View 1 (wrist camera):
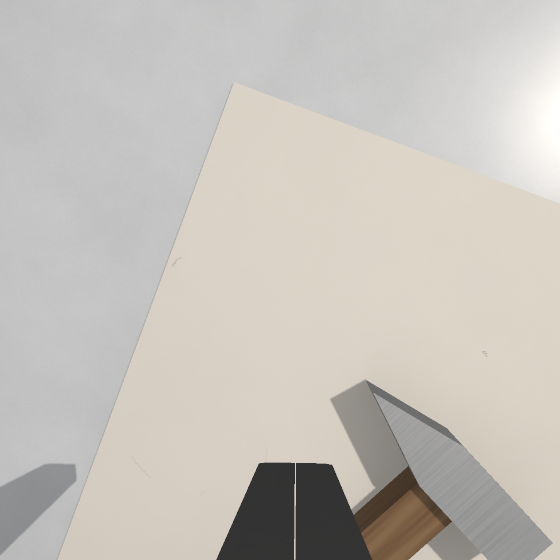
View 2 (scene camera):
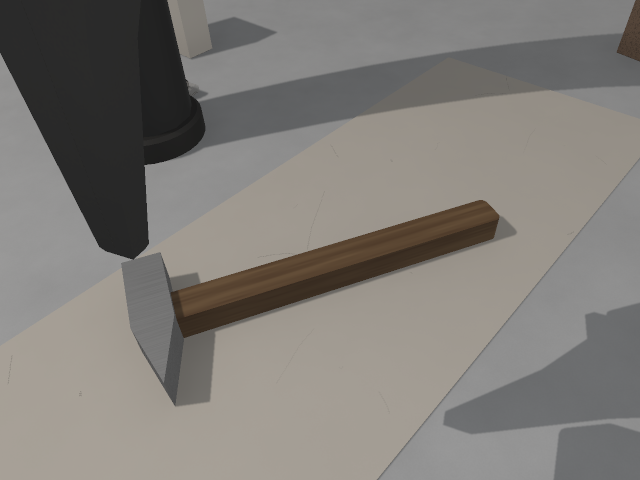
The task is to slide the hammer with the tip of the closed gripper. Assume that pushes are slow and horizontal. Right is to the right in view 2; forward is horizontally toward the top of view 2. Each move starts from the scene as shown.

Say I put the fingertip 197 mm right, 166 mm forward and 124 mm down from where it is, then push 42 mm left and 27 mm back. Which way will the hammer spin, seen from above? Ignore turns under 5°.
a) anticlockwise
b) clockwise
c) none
c

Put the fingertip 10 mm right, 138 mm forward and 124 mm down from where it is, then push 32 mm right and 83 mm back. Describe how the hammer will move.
It slides, and turns clockwise by about 40° (seen from above).

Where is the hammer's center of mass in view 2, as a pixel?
[181, 307]

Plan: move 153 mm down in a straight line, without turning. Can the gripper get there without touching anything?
No.

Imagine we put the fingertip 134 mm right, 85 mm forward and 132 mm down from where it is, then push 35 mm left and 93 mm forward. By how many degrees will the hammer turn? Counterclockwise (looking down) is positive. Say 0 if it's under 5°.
23

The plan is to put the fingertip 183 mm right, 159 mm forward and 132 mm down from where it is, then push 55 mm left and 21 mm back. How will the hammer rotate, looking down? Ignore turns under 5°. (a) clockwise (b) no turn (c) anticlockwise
b

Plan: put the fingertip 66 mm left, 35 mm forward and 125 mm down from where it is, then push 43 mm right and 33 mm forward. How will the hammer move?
It slides, and turns counterclockwise by about 30° (seen from above).

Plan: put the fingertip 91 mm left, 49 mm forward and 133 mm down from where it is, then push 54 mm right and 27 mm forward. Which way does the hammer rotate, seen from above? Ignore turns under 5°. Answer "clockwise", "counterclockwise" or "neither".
neither

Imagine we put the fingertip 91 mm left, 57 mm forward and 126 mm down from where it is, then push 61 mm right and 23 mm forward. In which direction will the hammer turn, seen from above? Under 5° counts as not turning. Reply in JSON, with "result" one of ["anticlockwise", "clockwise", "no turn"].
{"result": "no turn"}

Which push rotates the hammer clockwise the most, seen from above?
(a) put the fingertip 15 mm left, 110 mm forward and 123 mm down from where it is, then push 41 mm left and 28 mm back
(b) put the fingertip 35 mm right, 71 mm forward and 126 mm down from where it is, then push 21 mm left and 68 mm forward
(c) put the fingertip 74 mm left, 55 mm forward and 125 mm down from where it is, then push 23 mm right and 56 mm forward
(c)
